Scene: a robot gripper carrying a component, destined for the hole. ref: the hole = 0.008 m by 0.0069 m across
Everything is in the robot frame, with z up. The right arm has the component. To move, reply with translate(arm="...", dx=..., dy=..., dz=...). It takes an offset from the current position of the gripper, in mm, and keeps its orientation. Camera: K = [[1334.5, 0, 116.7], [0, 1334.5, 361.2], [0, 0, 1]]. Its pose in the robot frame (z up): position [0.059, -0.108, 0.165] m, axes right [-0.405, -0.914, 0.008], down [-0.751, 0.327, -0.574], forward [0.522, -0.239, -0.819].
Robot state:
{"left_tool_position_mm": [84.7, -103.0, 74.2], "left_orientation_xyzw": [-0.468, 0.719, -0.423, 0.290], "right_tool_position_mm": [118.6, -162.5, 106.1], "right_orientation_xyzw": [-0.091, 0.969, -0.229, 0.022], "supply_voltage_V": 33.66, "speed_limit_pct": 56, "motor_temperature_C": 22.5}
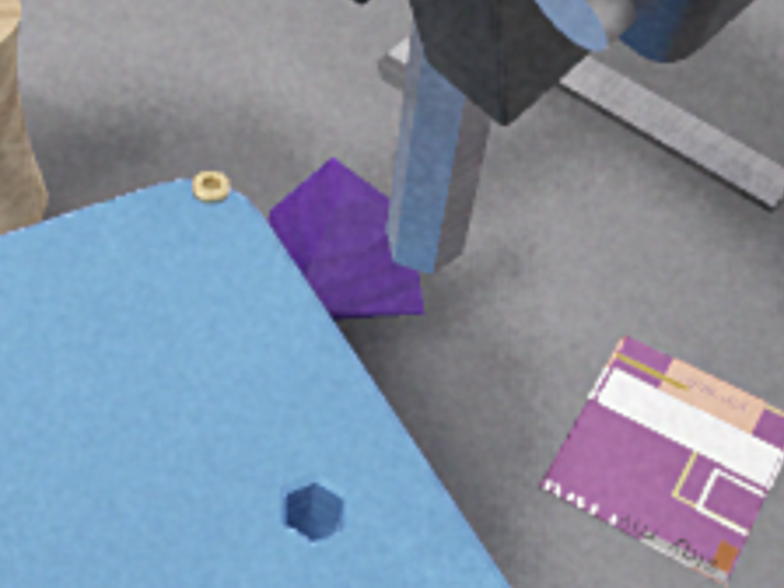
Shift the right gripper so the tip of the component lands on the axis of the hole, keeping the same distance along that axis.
translate(arm="right", dx=-1.6, dy=5.8, dz=0.0)
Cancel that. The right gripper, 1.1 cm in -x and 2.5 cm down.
translate(arm="right", dx=-11.0, dy=0.0, dz=-25.0)
